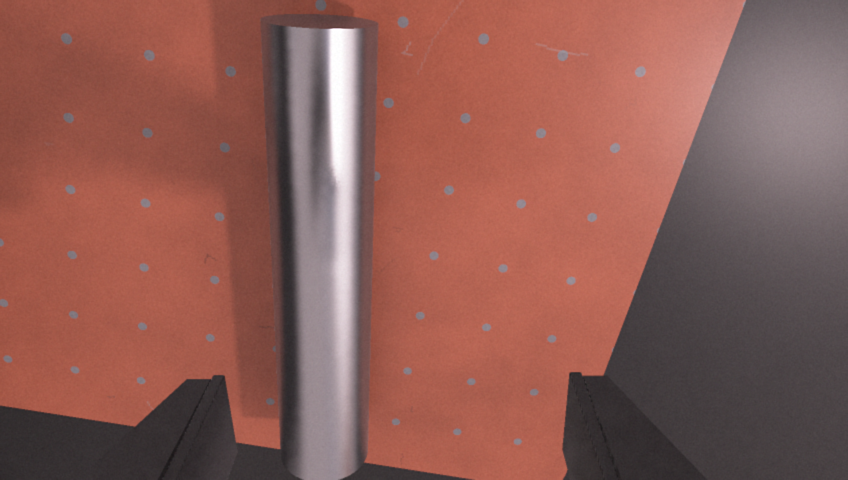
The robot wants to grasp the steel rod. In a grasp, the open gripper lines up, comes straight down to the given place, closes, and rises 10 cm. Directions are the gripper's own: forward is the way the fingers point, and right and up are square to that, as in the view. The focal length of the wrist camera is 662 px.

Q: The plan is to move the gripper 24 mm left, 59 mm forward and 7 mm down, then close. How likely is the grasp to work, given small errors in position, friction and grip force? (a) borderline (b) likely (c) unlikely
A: c

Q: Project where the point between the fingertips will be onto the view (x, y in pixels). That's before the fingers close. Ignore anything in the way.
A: (316, 288)

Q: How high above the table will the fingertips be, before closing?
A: 24 mm

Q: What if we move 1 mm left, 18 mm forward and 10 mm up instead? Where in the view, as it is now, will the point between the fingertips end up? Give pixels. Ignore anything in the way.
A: (394, 313)

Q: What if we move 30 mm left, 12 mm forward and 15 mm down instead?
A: (255, 435)

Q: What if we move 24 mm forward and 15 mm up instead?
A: (400, 275)

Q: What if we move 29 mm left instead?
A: (239, 413)

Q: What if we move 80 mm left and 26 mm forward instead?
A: (37, 335)

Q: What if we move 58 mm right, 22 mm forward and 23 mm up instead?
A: (697, 241)
